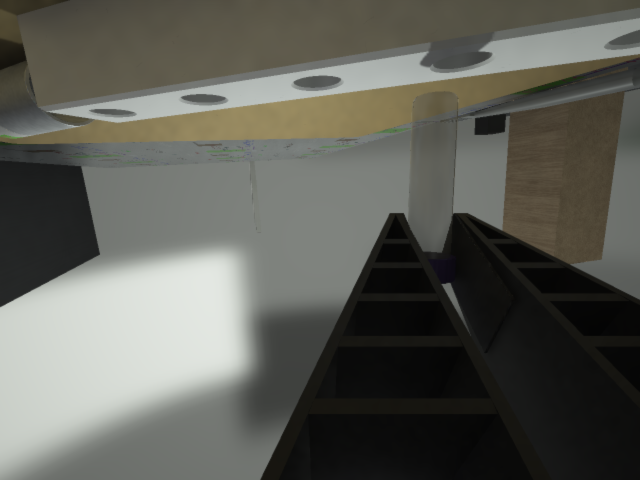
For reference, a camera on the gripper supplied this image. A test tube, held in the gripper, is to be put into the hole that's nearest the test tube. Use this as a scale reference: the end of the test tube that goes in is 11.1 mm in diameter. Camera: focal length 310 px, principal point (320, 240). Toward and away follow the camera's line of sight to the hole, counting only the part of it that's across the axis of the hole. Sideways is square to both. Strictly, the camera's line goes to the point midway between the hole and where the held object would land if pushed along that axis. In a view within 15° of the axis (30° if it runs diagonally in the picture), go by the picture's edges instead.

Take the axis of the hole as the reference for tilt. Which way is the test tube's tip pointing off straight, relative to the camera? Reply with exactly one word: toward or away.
away
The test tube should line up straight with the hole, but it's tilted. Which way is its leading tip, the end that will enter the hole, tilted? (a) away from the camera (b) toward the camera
a
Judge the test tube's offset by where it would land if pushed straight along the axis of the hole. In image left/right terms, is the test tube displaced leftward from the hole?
Yes
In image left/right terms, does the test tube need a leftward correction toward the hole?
No
